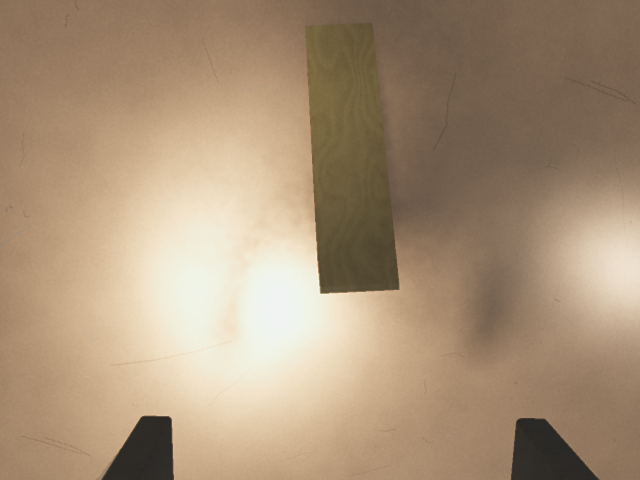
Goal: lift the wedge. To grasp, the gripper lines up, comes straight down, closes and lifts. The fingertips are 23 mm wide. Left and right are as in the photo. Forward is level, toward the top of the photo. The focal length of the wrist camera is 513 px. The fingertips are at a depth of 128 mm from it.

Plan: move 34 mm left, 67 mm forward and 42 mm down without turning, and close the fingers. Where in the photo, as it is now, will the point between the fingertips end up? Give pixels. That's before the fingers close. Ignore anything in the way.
[226, 182]

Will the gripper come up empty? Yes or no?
Yes

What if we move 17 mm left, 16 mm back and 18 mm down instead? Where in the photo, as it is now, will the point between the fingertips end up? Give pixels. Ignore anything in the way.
[282, 478]

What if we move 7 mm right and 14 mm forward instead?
[374, 413]

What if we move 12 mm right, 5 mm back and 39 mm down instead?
[371, 405]

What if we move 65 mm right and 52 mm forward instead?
[622, 259]

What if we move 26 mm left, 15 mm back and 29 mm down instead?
[251, 453]

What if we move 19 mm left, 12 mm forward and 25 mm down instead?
[274, 377]
